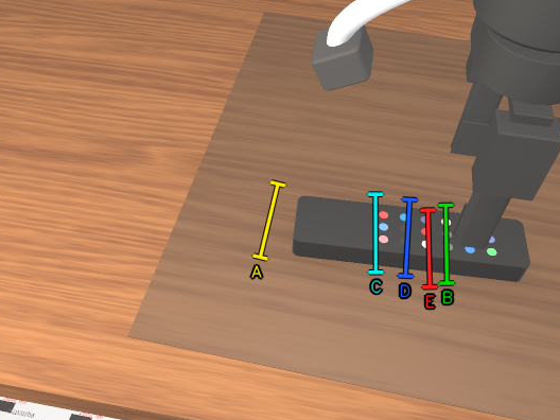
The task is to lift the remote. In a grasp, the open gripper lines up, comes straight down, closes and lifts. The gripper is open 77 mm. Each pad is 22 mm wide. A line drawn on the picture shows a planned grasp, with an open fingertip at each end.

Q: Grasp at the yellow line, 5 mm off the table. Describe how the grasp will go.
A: The fingers miss it, and close on air.
